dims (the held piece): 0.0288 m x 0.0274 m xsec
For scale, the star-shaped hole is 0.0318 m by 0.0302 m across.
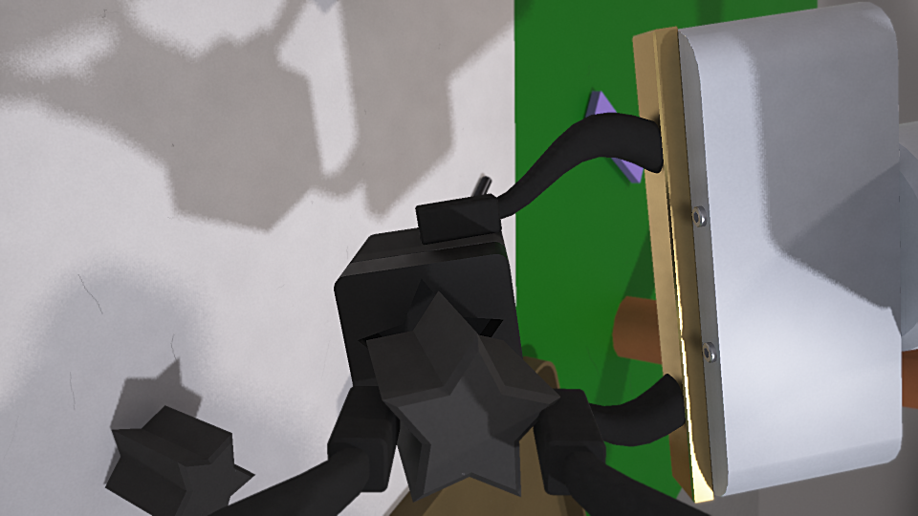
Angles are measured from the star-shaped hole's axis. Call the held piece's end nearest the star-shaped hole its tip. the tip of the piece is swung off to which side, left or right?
left

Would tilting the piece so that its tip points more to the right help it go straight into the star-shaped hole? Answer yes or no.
yes

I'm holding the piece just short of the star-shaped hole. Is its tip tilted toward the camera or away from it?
Away from the camera.

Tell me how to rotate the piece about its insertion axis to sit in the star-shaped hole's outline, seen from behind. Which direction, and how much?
Counterclockwise, 12 degrees

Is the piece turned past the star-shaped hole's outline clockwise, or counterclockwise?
clockwise

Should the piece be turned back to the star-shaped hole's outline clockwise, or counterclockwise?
counterclockwise
